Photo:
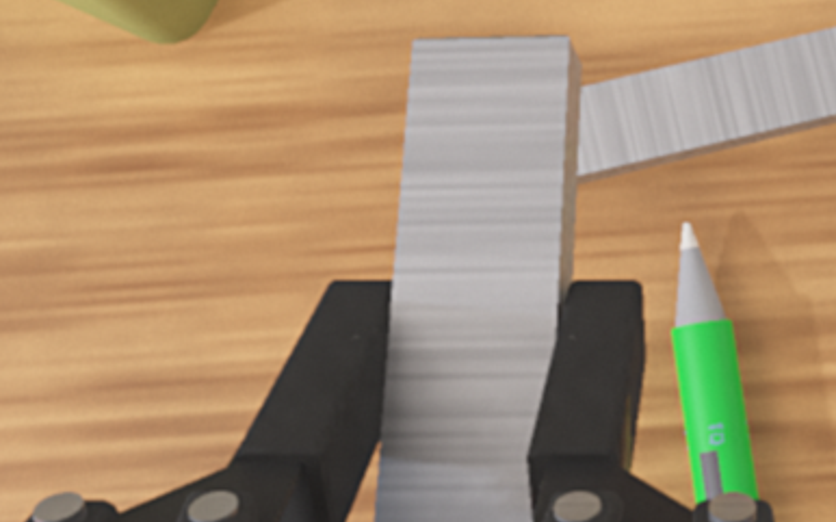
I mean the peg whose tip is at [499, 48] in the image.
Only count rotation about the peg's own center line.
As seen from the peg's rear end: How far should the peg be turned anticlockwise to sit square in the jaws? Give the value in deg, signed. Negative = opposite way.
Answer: -3
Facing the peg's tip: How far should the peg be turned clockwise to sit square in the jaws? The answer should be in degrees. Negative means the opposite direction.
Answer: -3
